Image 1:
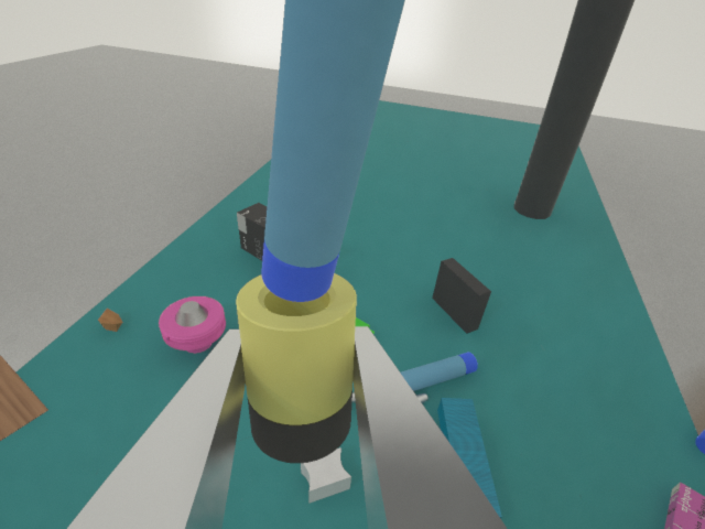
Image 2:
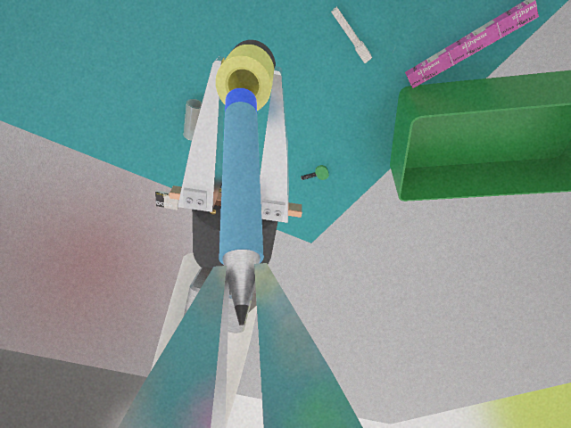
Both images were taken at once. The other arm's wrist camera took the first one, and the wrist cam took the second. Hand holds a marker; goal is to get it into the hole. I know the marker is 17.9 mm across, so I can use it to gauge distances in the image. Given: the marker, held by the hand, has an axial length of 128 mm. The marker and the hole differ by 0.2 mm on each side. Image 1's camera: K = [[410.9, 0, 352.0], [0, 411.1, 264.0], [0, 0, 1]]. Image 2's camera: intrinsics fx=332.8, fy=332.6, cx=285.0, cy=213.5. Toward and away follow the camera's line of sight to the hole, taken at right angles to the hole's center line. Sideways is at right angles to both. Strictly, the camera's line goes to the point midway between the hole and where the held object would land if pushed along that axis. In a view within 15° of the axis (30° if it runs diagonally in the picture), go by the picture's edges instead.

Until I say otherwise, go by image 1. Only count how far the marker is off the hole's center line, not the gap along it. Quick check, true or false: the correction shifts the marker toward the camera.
False
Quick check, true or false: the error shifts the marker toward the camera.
True
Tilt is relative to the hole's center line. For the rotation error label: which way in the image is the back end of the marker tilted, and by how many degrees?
Right, 8°
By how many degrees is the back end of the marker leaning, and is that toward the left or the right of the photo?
8°, toward the right.
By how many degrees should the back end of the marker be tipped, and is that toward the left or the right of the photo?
8°, toward the left.
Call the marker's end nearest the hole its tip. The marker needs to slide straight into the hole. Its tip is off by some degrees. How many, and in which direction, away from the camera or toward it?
18 degrees, away from the camera.
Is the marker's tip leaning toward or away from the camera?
It's leaning away from the camera.
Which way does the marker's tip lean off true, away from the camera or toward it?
Away
